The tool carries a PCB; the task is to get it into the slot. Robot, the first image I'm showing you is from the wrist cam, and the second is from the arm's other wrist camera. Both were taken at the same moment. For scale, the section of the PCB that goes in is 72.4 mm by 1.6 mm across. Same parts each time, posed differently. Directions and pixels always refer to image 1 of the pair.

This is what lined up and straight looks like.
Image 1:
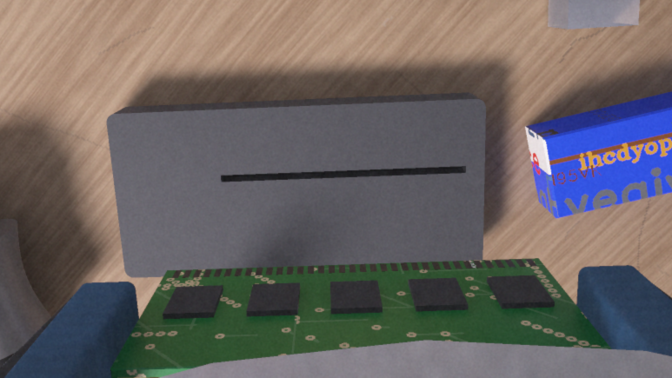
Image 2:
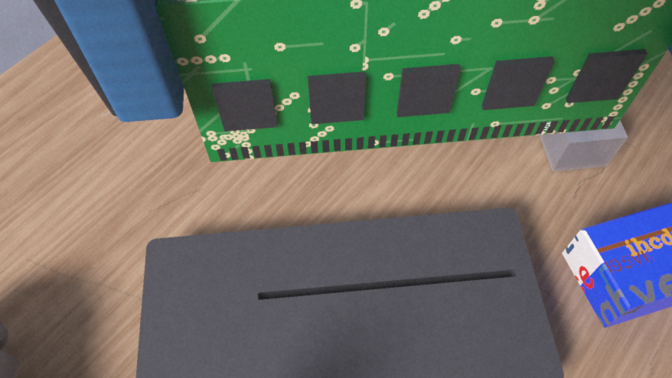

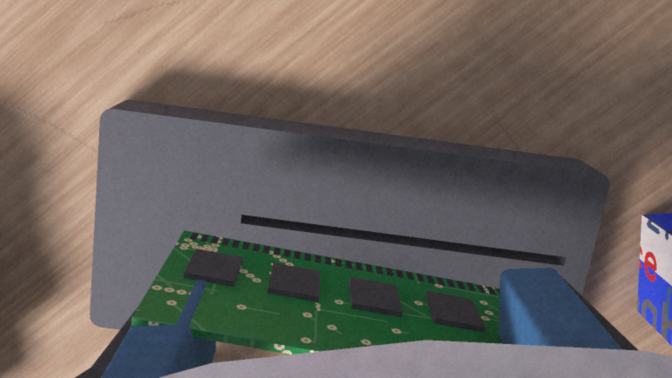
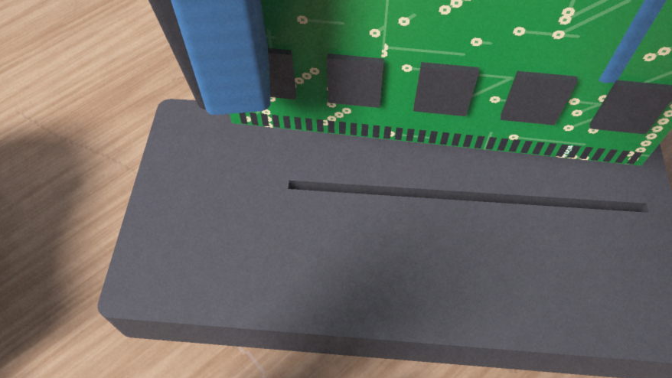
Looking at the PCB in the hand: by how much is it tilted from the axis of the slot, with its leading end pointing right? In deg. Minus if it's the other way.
0
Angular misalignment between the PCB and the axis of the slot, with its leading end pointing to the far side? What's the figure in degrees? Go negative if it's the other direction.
0
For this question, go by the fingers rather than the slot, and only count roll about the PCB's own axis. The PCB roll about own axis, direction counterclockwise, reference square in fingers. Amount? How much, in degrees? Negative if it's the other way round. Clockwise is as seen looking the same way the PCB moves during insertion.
-13
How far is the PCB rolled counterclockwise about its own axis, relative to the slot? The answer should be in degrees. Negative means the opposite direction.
-3
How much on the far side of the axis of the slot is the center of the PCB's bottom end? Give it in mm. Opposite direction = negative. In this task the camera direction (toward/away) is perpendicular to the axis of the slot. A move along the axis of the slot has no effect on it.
-3.5
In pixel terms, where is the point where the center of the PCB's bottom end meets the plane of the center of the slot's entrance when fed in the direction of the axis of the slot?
[361, 234]

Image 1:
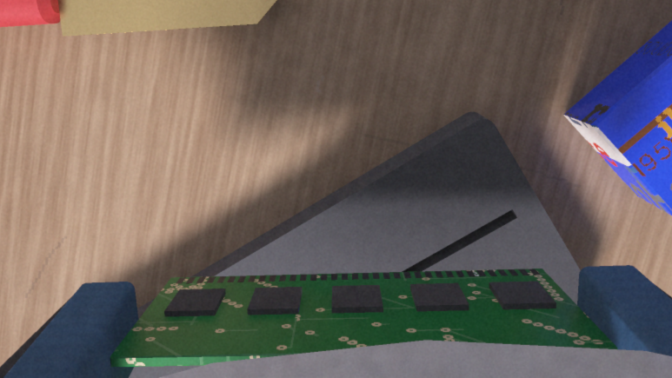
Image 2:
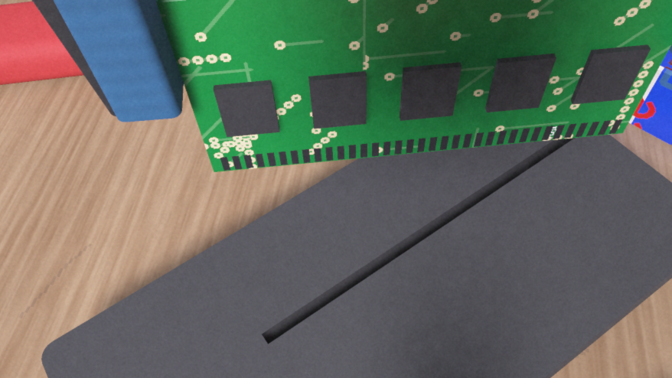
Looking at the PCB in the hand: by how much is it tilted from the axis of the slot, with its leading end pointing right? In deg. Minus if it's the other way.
-1
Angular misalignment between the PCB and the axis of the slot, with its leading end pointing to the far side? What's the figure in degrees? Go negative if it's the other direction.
2
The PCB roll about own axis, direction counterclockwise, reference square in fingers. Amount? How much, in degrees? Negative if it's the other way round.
0
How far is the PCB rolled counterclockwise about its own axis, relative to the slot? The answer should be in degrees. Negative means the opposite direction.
-30
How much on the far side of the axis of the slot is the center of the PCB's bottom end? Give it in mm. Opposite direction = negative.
-9.4
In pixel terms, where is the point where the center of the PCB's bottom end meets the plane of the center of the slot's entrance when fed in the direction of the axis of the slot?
[353, 257]

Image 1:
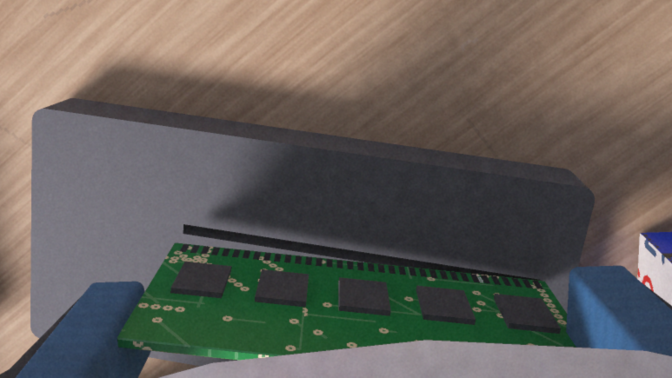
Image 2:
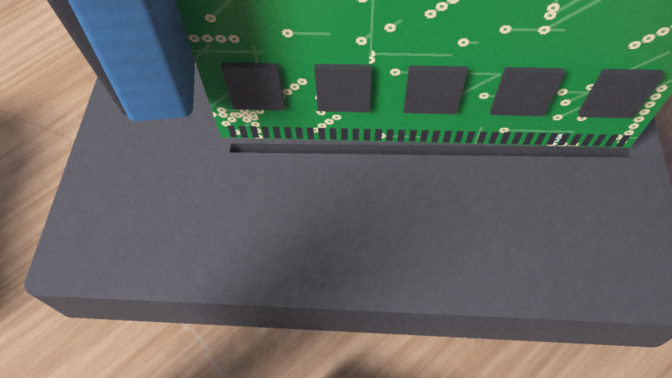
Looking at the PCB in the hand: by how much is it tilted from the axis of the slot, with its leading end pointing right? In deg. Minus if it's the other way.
-4
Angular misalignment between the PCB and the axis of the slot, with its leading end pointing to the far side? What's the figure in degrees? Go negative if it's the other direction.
0
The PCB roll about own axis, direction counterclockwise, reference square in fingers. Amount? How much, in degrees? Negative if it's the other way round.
-8
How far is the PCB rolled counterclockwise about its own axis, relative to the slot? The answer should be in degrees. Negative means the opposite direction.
2
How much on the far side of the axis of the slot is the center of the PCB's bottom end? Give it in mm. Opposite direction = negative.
0.2
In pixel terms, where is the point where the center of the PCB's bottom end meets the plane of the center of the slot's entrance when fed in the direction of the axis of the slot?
[359, 257]

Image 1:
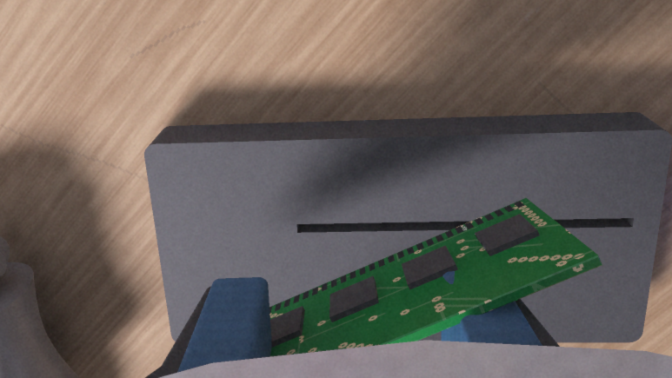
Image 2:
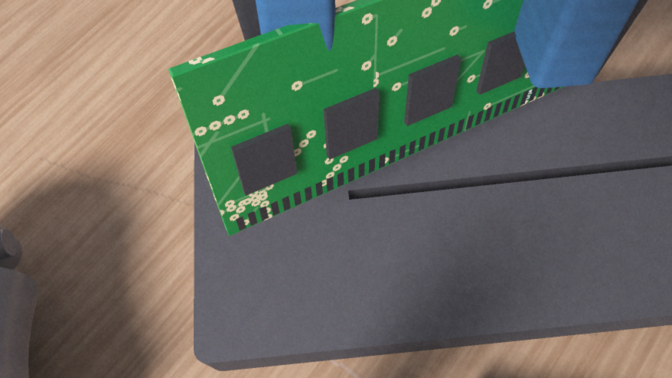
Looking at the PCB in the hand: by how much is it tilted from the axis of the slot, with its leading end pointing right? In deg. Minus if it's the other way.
-3
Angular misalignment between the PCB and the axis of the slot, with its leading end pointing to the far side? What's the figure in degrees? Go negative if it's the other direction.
11
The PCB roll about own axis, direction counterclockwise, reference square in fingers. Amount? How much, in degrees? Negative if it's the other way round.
22
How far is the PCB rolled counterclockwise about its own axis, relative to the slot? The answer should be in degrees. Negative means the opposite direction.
23
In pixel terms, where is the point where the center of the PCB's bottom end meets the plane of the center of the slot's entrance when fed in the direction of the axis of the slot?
[353, 230]

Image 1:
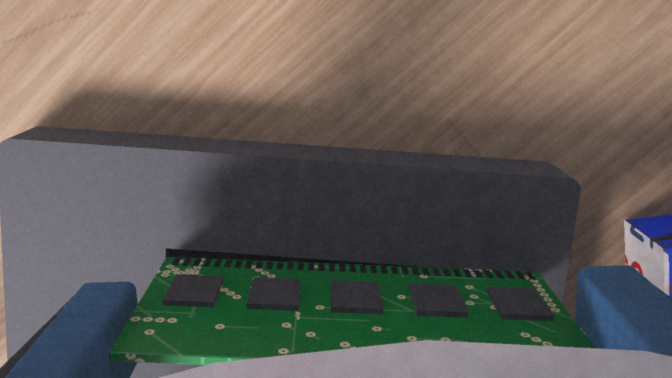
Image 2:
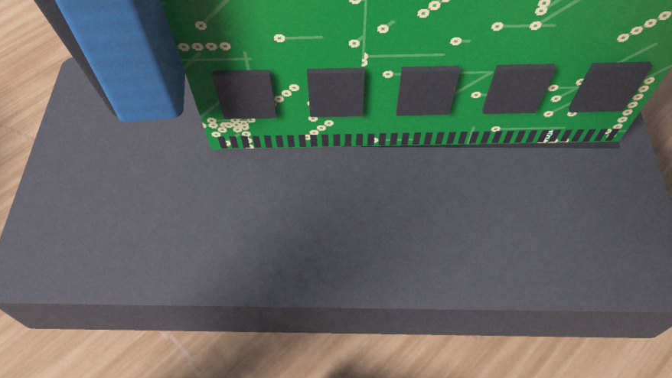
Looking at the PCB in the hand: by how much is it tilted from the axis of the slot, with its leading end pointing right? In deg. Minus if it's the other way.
0
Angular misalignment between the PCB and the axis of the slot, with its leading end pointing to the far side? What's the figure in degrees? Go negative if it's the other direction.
-1
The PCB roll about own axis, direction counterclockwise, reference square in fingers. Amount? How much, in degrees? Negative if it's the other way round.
-4
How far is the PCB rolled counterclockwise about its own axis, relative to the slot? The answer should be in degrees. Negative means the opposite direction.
2
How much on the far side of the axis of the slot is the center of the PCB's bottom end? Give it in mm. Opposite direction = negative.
0.1
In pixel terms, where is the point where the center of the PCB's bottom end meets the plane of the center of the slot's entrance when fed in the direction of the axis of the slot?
[351, 267]
